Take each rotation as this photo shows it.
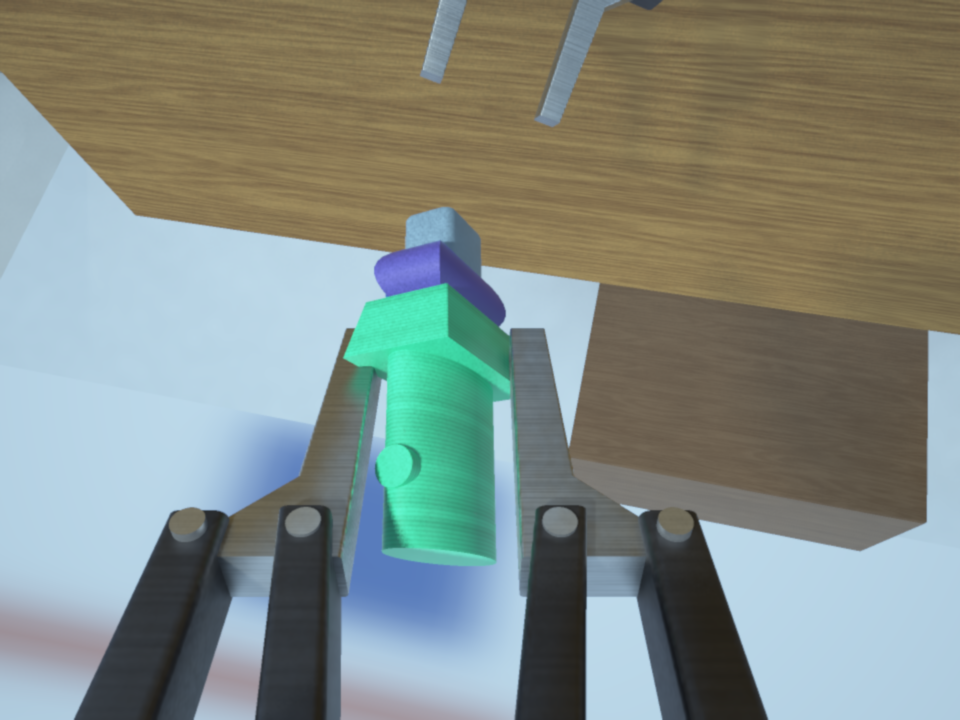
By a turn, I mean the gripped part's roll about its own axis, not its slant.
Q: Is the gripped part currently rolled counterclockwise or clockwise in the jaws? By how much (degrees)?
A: Counterclockwise, 26 deg
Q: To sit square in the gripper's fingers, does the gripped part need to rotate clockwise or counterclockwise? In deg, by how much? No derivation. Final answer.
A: Clockwise, 26 deg
